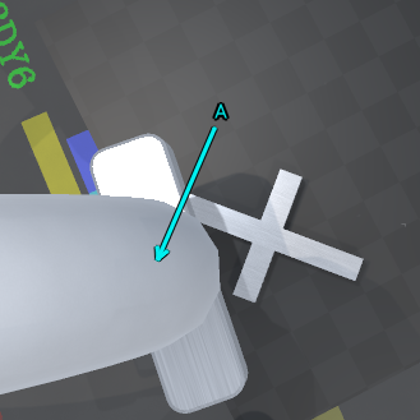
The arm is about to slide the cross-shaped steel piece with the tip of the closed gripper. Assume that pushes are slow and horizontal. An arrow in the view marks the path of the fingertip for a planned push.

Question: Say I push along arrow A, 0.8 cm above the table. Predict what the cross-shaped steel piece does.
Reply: It slides, and turns counterclockwise by about 35° (seen from above).
